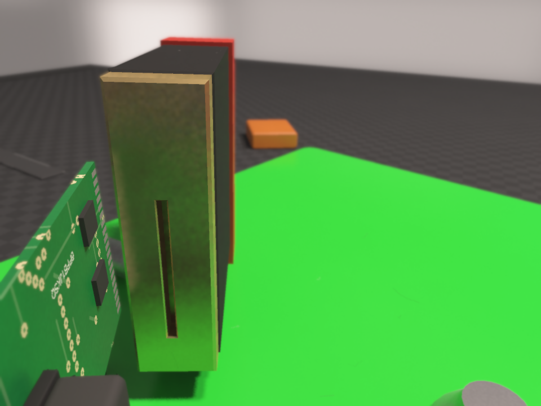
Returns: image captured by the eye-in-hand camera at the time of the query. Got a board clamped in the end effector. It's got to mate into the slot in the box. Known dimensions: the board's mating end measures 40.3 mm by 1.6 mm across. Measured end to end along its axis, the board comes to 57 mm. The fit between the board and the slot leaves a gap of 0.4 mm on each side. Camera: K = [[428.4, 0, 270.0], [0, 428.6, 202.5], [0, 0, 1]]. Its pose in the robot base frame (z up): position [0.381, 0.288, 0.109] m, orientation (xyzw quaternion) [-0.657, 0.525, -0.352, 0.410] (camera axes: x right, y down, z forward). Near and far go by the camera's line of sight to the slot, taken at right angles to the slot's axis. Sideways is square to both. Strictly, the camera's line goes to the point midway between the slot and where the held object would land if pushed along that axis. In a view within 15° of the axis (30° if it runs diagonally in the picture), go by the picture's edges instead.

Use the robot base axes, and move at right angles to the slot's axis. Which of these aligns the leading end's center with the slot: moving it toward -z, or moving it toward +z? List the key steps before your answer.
Move to the right ≈ 16.7 mm, along [0.22, -0.88, -0.43]
Move away from the viewer ≈ 4.4 mm, along [-0.10, 0.42, -0.90]
z: 16.7 × -0.43 + 4.4 × -0.9 = -11.1 mm
Answer: -z

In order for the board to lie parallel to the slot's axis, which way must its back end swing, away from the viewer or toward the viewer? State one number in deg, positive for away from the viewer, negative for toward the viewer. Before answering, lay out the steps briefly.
If it were straight, the board would be seen about 35° from end-on
It's seen about 31° from end-on
Its back end leans 35 - 31 = 4° toward the viewer, so its leading end points away from the viewer
Answer: +4

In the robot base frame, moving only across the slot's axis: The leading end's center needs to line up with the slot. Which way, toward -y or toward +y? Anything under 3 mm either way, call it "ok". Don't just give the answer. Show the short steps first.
Move to the right ≈ 16.7 mm, along [0.22, -0.88, -0.43]
Move away from the viewer ≈ 4.4 mm, along [-0.10, 0.42, -0.90]
y: 16.7 × -0.88 + 4.4 × 0.42 = -12.8 mm
Answer: -y

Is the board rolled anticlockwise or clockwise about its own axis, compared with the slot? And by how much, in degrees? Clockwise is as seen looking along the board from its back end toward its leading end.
2° anticlockwise

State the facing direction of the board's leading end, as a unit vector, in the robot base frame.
[0.94, 0.35, -0.01]

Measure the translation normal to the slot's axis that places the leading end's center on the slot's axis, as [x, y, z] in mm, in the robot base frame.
[3.2, -12.9, -11.1]

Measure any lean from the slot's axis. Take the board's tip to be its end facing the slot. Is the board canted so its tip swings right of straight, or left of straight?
Left

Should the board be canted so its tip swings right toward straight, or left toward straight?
Right

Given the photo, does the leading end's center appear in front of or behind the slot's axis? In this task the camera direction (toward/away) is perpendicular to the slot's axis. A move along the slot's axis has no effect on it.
in front

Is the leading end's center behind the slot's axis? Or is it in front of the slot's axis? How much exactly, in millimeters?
4.4 mm in front

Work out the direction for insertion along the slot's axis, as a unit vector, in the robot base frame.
[0.97, 0.24, 0.00]

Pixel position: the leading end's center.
[105, 241]

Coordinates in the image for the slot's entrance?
[167, 274]

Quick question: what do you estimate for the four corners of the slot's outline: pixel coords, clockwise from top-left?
[155, 201], [166, 201], [176, 337], [167, 337]

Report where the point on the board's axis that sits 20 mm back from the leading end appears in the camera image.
[85, 292]

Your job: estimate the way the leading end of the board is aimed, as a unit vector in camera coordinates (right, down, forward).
[-0.15, -0.41, 0.90]

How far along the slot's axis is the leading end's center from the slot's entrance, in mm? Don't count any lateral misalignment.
2.8 mm

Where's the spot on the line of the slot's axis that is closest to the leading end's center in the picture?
[165, 280]

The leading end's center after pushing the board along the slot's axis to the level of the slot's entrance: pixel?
[109, 236]

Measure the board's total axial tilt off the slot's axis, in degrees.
6
